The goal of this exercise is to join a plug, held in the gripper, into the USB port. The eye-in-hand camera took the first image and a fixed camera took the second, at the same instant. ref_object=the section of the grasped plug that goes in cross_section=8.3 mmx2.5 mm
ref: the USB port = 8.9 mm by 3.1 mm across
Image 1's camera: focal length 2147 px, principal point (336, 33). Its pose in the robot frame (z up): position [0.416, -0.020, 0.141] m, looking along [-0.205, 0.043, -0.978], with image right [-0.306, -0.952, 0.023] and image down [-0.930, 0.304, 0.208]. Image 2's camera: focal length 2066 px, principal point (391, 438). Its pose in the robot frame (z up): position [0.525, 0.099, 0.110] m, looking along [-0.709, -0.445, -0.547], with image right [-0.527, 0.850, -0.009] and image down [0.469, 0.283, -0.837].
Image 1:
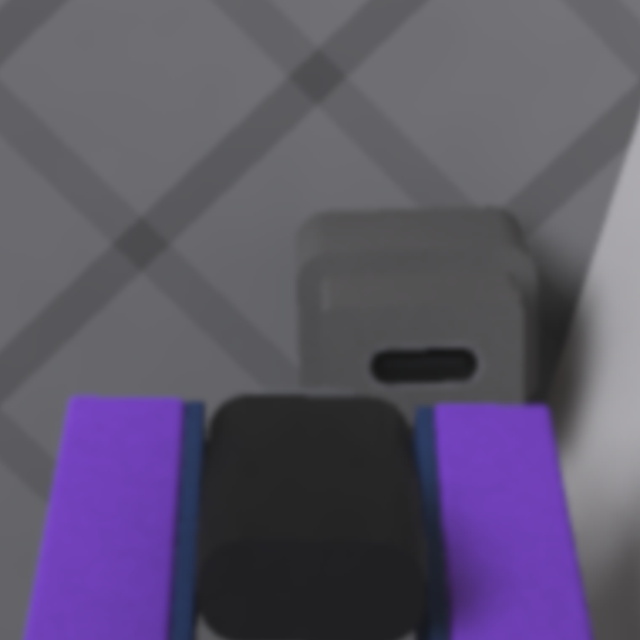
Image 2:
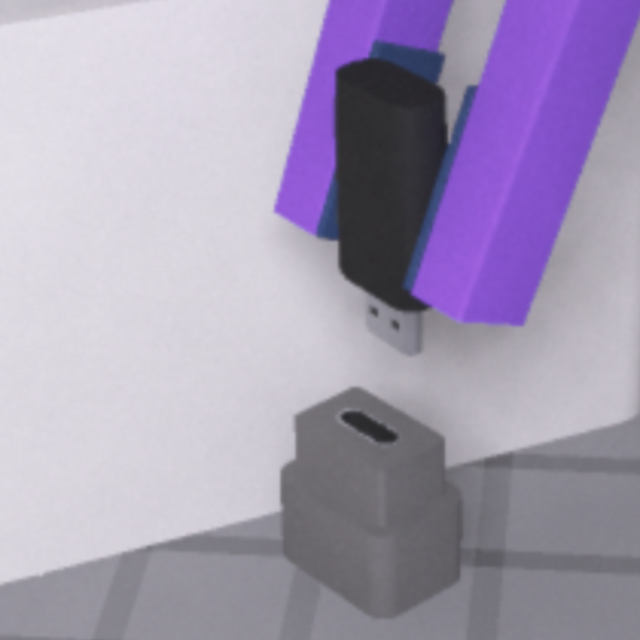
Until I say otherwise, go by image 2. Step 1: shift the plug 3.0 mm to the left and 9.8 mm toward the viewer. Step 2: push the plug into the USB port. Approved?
Not yet. That move goes the wrong way. Turn the plug 3° anticlockwise, as seen from its back end. Move the plug 3.0 mm to the left and 9.8 mm away from the viewer. Then slide it straight in.
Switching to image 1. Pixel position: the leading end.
(308, 402)
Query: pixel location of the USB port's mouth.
(423, 365)
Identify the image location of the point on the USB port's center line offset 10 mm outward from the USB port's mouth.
(432, 413)
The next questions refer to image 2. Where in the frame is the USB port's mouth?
(368, 427)
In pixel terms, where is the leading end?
(394, 340)
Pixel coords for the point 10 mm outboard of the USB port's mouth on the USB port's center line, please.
(367, 354)
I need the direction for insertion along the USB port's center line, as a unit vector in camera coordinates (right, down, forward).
[0.01, 0.84, 0.55]
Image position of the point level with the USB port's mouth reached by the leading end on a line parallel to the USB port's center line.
(395, 473)
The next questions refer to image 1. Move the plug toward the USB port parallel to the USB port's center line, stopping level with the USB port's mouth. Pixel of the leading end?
(306, 320)
